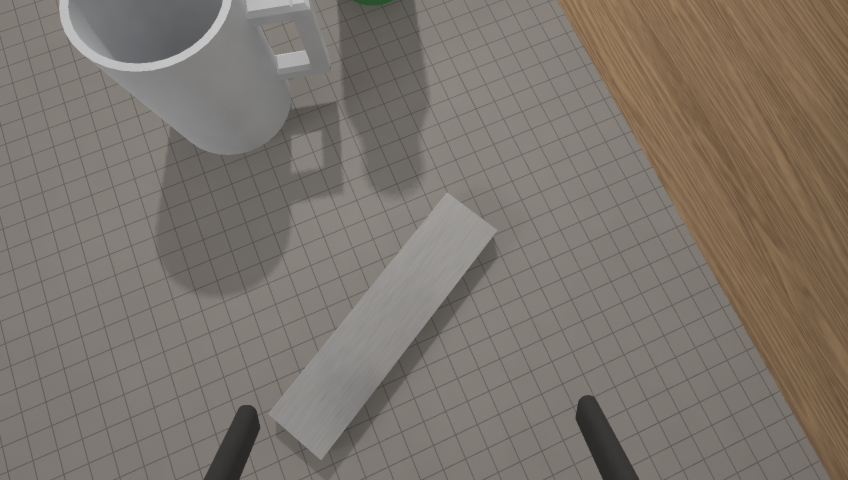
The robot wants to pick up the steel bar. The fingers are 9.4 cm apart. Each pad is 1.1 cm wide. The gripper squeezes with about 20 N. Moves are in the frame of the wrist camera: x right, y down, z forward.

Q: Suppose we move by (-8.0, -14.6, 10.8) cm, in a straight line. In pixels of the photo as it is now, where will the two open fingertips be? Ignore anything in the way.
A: (191, 70) and (361, 68)

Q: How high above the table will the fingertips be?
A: 1.7 cm

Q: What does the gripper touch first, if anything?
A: The mug

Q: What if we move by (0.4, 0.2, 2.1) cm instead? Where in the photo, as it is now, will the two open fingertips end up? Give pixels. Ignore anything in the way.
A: (296, 396) and (565, 389)

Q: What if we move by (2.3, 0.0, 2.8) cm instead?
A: (353, 382) and (609, 375)
